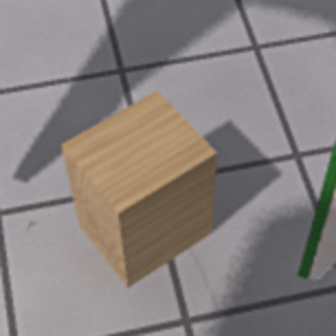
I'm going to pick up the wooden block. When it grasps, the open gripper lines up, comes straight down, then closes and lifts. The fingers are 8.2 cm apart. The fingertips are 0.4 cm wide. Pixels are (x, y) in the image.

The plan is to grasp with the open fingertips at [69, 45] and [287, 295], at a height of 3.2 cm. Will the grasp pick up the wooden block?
Yes
